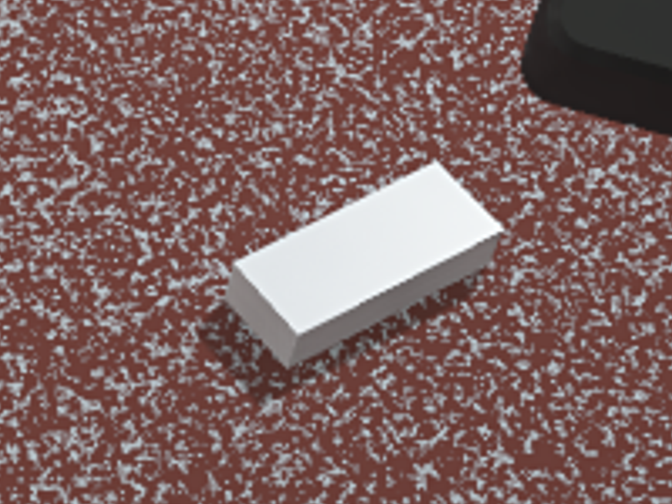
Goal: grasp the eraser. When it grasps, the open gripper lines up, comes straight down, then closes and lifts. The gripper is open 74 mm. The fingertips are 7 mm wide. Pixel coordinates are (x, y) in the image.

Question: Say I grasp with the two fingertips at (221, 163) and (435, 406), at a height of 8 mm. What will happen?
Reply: It's held firmly, and lifts cleanly.
